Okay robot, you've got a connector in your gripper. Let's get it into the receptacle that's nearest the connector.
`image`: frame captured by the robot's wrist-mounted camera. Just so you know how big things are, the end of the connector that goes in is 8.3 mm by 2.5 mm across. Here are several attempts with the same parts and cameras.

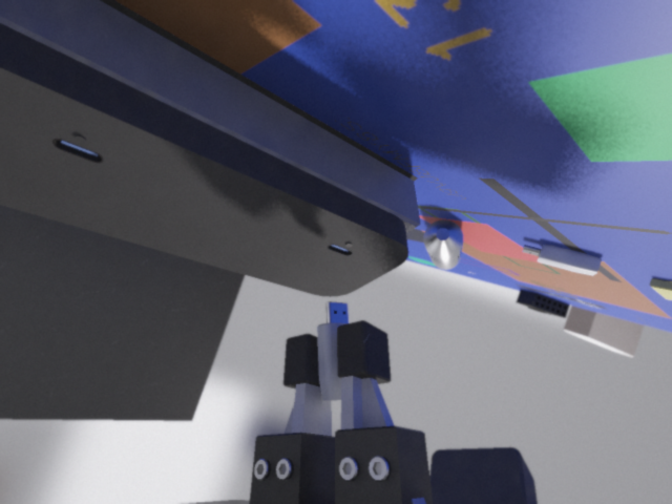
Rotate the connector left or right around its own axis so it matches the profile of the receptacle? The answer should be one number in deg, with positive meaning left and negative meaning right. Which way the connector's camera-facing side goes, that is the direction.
0
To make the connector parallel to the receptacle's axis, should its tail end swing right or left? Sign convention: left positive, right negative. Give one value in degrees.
+2
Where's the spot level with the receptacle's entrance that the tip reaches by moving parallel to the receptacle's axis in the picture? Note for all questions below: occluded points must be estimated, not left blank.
(336, 269)

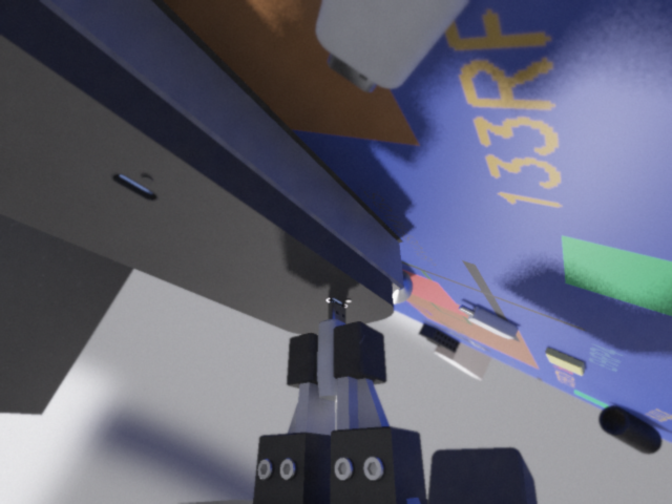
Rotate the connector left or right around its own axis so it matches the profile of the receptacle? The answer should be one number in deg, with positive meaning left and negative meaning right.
0
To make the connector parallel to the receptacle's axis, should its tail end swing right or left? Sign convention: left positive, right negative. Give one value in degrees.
0
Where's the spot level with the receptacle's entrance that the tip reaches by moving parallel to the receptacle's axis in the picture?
(337, 303)

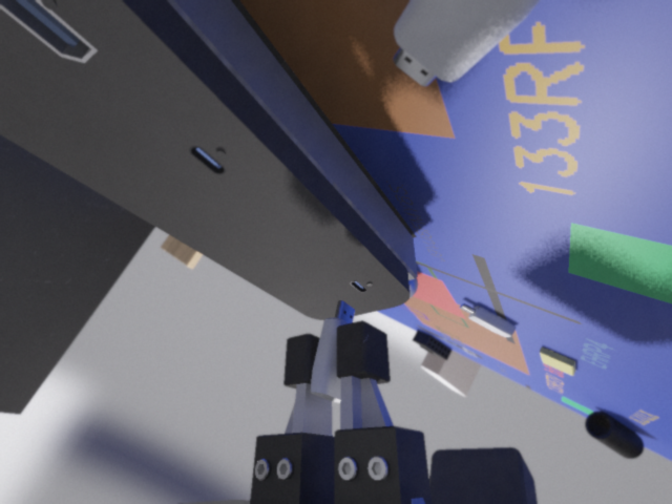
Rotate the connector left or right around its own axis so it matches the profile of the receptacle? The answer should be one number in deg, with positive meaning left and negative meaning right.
-3
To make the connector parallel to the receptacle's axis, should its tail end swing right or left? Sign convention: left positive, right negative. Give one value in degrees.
-11
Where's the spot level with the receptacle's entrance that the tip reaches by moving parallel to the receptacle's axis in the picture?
(346, 276)

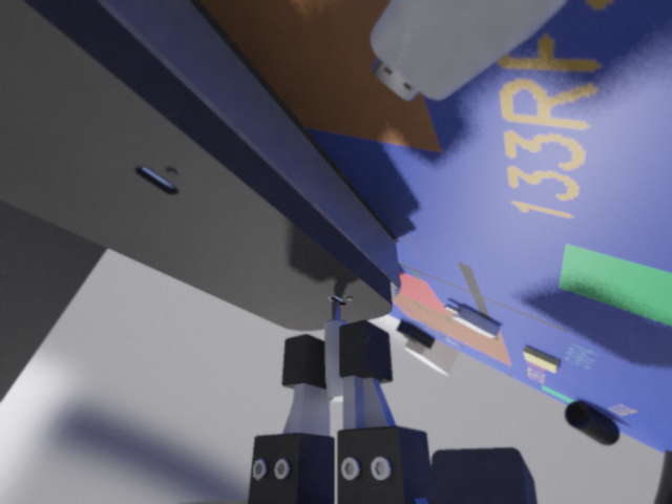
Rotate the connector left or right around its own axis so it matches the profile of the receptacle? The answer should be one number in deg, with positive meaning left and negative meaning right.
+26
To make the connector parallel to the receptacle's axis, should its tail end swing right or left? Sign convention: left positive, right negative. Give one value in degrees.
+1
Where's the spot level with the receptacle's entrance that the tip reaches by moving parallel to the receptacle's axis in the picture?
(336, 299)

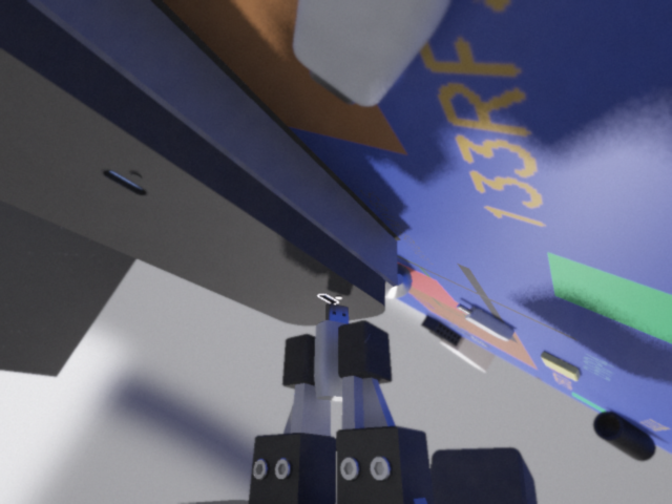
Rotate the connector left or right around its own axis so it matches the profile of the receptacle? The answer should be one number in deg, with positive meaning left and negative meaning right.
-27
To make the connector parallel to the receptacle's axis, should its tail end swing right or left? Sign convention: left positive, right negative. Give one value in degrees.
+4
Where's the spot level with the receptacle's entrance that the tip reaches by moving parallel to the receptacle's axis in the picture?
(337, 298)

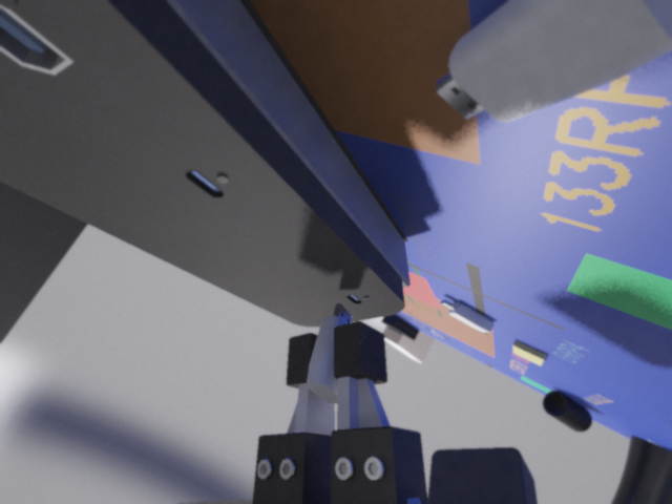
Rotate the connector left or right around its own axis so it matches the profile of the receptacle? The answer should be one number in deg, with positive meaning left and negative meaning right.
-8
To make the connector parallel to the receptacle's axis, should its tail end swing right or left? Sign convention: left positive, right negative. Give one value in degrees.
-12
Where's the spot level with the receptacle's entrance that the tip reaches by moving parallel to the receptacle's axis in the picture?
(343, 298)

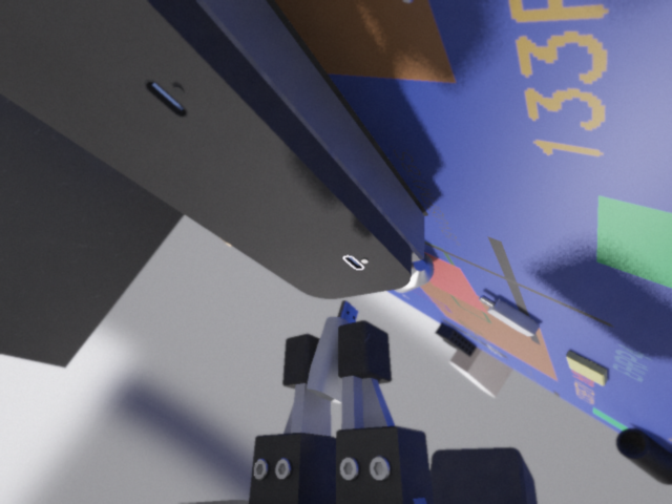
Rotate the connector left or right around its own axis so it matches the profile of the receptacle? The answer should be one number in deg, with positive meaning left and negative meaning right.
0
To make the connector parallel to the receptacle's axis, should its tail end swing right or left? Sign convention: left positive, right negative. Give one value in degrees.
-9
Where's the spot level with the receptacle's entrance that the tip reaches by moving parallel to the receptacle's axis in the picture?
(354, 273)

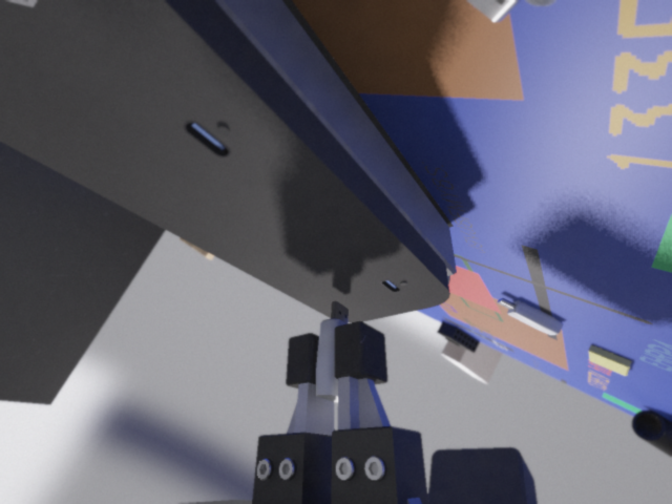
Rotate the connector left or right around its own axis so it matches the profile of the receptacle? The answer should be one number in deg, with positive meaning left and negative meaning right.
+2
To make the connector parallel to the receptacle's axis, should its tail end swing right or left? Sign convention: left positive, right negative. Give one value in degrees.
-2
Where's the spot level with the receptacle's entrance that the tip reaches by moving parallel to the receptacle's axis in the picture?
(340, 297)
